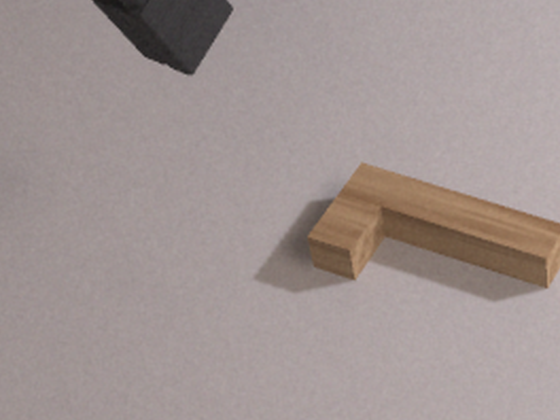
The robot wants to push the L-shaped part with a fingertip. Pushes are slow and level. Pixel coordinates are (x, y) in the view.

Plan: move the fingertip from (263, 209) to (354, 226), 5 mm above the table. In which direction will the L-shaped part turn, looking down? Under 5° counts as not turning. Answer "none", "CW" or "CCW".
none
